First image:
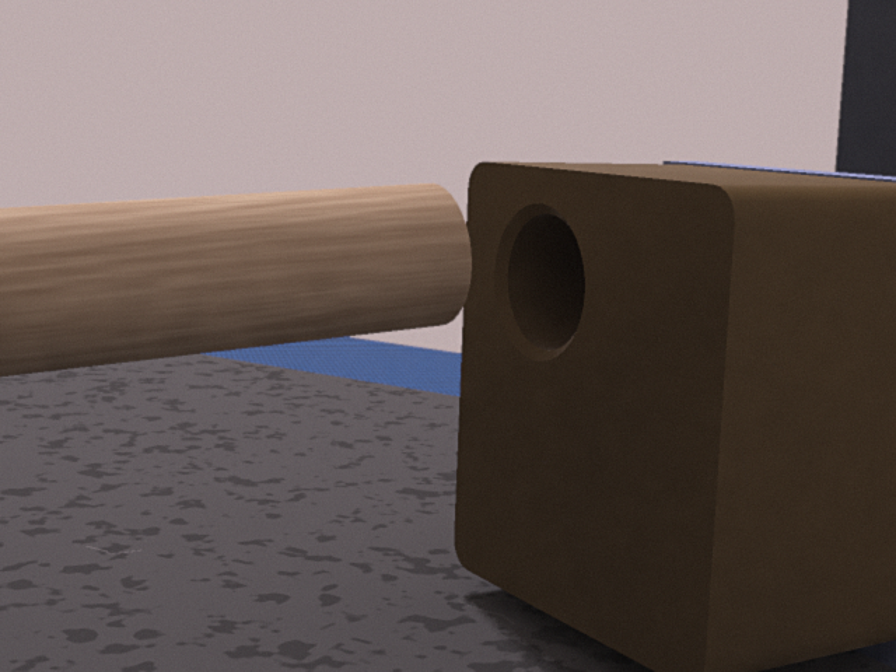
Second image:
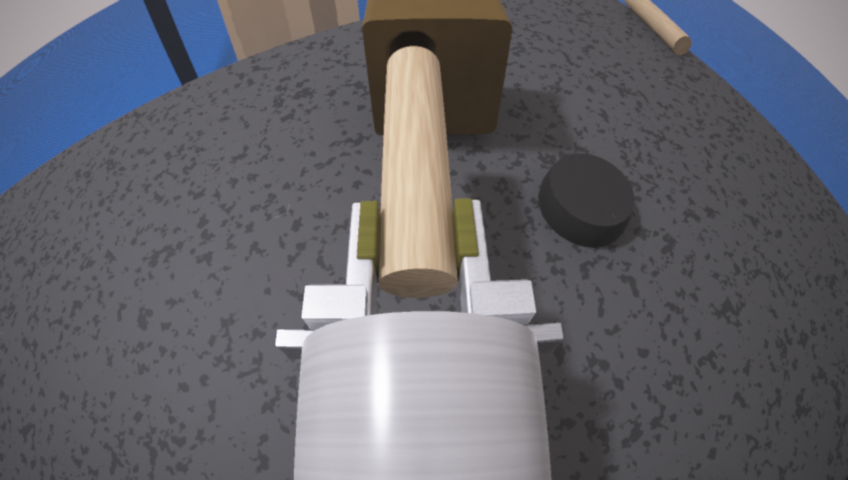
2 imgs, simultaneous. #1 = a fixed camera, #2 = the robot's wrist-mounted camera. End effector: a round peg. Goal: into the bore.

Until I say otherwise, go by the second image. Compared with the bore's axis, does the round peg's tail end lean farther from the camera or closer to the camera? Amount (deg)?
farther, 3°
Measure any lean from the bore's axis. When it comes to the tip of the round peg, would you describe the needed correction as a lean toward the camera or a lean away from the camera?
Away
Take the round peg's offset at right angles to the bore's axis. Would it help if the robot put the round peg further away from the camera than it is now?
Yes
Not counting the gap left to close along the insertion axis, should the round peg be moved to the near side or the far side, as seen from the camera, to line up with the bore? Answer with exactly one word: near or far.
far
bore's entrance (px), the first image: x=537, y=282
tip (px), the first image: x=433, y=254
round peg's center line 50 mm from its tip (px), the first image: x=182, y=276
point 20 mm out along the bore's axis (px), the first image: x=451, y=285
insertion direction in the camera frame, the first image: [0.85, -0.05, 0.53]
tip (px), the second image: x=413, y=67
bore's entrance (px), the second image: x=412, y=53
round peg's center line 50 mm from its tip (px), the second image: x=415, y=137
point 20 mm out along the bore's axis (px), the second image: x=413, y=72
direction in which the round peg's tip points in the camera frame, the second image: [-0.01, -0.88, 0.47]
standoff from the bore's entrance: 24.3 mm
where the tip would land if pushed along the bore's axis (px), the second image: x=412, y=44
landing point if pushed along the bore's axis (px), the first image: x=539, y=252
